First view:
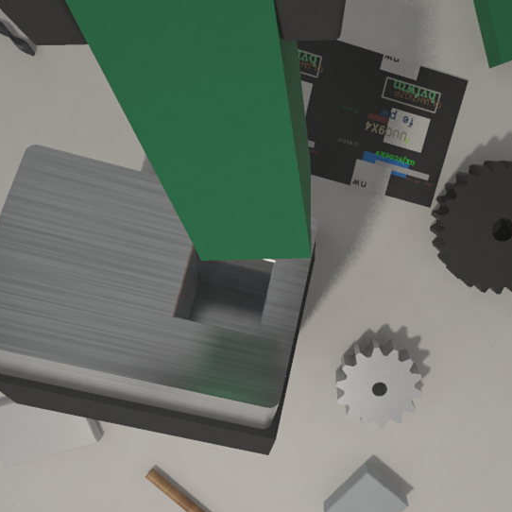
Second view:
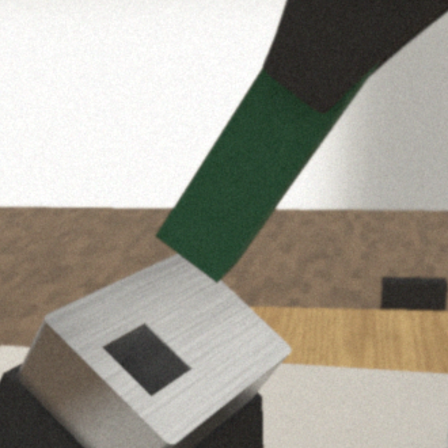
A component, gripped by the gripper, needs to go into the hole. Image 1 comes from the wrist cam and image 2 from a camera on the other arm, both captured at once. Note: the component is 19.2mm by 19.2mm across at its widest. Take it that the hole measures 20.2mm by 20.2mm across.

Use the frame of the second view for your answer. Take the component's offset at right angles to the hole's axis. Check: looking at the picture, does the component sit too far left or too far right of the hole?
Too far left

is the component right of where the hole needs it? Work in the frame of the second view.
no

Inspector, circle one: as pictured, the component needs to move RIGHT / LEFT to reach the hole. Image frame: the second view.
Right

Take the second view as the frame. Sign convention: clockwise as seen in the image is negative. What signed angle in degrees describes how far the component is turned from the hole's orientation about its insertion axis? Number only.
12

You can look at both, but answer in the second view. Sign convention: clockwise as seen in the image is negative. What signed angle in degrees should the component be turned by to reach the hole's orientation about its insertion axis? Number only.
-12

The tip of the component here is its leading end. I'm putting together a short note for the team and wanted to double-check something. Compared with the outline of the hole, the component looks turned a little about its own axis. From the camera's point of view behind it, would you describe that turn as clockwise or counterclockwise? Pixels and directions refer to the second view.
Counterclockwise

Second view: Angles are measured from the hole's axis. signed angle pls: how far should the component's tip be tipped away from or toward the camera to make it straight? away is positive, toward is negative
+11°

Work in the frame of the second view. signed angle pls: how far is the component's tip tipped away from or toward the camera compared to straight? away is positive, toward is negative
-11°

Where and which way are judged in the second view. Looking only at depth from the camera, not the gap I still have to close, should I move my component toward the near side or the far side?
Toward the far side.

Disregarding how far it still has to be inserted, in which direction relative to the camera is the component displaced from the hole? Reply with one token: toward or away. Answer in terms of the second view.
toward
